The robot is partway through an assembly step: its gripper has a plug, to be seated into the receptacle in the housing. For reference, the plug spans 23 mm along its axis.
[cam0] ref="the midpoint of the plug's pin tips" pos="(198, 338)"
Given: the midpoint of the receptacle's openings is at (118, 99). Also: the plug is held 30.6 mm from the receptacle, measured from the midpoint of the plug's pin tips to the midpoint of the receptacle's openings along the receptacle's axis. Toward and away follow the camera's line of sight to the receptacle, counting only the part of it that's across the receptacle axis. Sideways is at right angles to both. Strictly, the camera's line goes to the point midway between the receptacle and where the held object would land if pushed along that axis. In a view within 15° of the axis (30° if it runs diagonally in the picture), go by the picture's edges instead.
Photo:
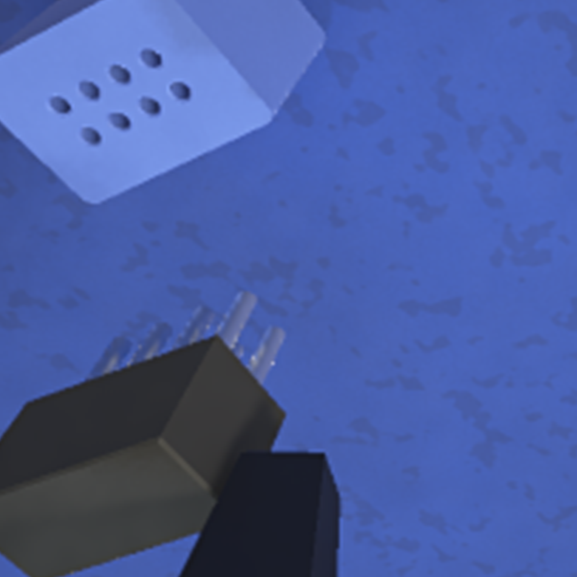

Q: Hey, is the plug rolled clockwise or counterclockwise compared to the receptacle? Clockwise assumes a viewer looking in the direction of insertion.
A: Clockwise
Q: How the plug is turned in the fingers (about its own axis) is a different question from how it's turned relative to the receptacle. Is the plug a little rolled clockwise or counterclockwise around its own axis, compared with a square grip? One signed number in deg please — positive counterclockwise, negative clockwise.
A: 21
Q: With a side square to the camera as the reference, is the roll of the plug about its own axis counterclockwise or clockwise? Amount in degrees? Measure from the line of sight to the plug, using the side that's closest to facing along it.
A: 33° clockwise
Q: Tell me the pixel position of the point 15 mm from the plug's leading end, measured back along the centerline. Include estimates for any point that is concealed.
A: (135, 447)
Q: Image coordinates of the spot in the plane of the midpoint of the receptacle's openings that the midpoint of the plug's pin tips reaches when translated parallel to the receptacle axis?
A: (299, 170)
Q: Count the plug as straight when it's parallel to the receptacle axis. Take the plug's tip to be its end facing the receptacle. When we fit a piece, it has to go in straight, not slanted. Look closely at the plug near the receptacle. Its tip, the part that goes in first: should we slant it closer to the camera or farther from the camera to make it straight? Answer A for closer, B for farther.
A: A
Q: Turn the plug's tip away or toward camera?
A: toward
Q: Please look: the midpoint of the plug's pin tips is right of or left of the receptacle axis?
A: Right
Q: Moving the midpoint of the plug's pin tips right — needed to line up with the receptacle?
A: No
